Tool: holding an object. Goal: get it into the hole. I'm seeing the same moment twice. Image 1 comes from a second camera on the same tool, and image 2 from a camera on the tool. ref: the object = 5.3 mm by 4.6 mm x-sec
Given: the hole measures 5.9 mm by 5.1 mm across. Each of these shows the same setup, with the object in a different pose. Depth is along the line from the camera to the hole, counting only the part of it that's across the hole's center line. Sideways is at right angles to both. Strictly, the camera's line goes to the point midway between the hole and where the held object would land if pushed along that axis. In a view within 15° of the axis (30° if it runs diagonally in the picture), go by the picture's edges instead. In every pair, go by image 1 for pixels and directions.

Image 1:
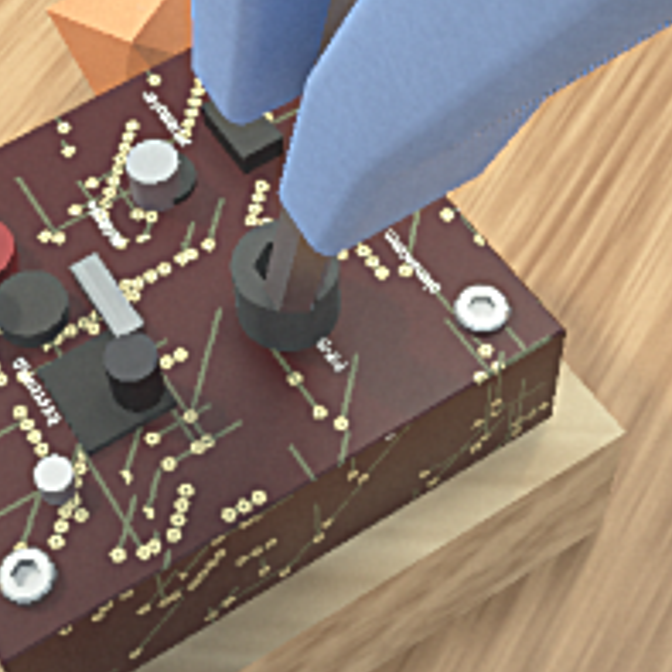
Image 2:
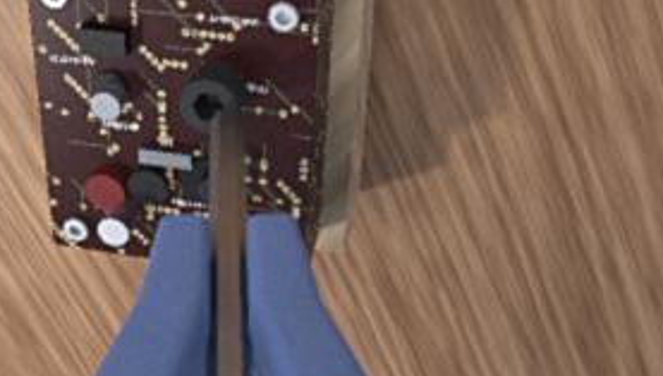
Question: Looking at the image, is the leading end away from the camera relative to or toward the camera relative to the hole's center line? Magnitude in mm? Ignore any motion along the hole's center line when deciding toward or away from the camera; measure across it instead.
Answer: 4 mm toward
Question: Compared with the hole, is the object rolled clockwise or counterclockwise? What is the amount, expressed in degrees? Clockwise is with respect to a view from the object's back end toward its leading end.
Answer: 0°
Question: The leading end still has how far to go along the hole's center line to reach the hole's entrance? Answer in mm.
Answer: 1 mm

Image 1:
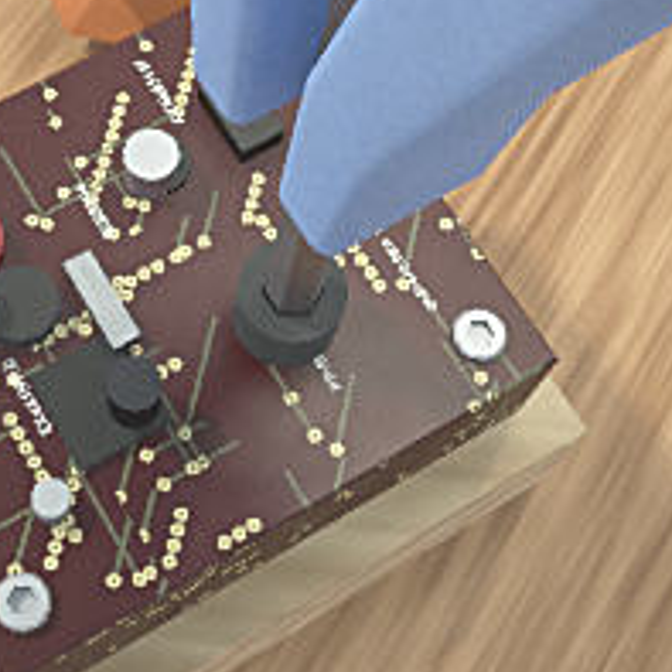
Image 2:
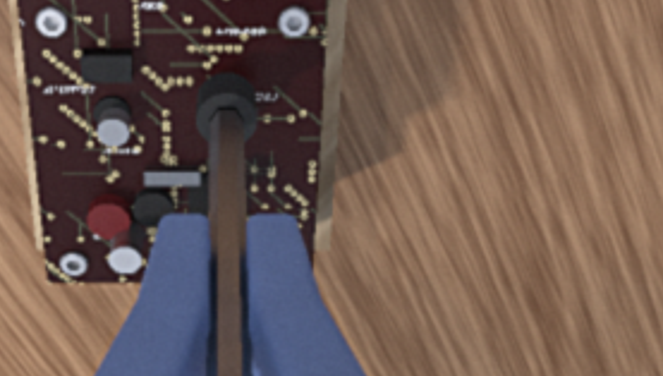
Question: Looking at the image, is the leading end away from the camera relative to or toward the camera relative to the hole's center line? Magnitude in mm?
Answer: 0 mm
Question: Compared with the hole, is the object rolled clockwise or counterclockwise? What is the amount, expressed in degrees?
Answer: 0°
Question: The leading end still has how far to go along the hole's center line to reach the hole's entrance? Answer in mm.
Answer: 0 mm

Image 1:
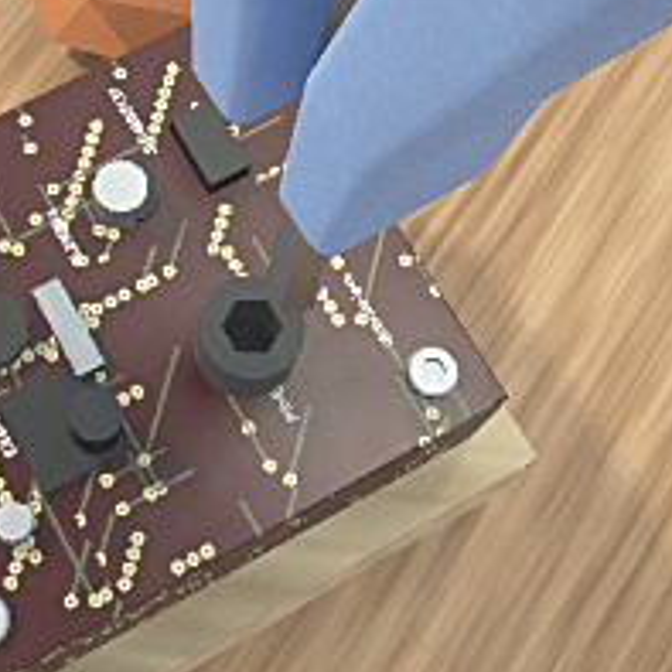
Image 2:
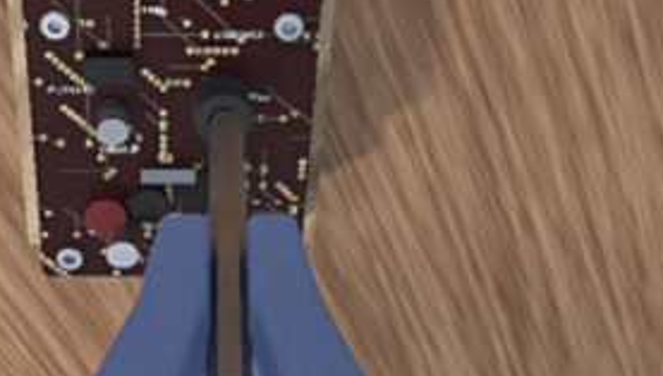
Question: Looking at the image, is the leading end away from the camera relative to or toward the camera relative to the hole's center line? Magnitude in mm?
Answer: 3 mm away
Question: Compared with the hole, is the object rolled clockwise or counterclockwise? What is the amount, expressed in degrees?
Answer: 1° counterclockwise
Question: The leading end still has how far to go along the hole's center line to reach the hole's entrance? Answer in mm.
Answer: 6 mm

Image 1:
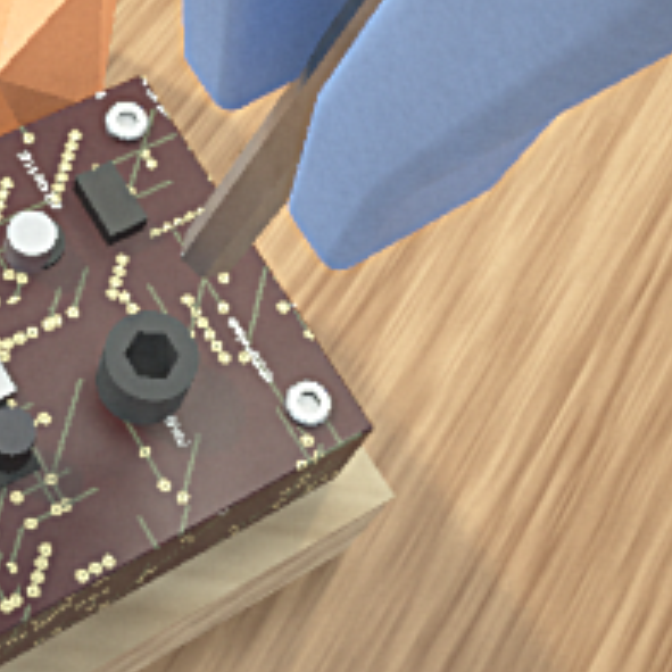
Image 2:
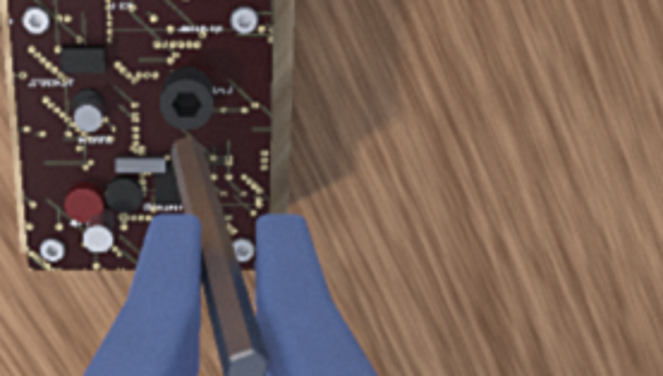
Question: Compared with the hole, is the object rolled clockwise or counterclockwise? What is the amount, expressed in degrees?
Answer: 17° counterclockwise
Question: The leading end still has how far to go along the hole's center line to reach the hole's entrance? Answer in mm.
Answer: 25 mm
